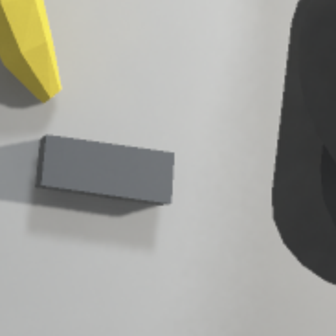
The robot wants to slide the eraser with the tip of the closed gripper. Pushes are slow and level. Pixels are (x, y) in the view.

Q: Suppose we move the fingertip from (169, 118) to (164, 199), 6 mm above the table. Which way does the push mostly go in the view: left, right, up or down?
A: down

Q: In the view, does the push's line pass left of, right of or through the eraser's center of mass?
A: Right of it

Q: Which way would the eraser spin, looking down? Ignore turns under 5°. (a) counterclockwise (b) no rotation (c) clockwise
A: c
